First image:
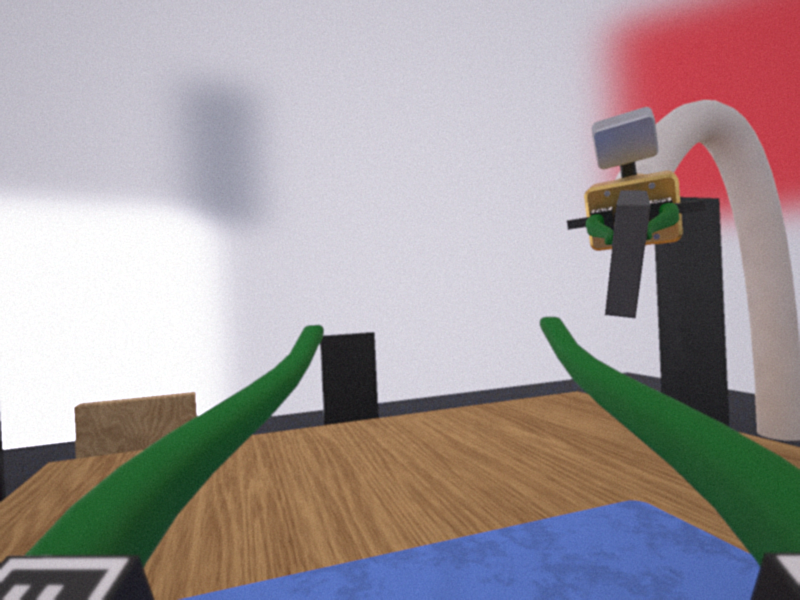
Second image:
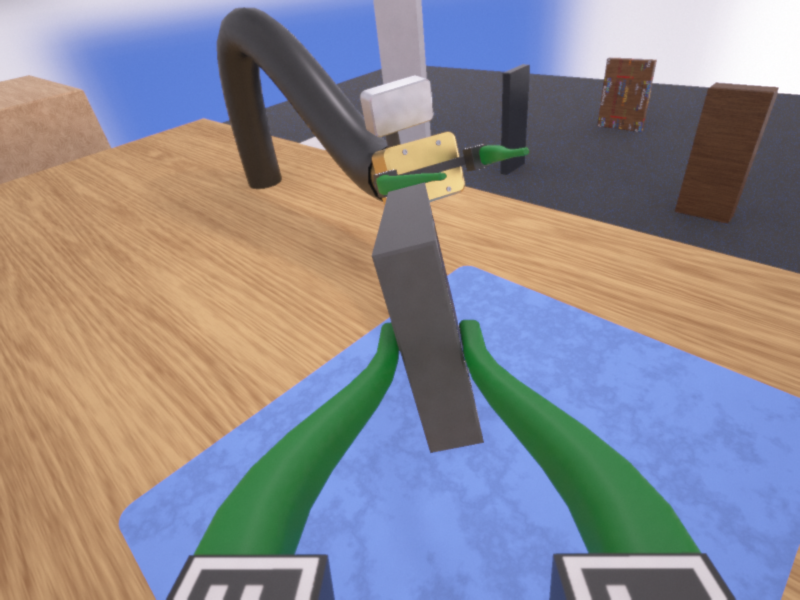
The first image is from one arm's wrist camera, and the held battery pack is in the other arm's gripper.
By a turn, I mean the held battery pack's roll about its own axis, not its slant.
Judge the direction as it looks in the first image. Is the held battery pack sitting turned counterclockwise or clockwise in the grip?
clockwise
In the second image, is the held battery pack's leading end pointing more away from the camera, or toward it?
away
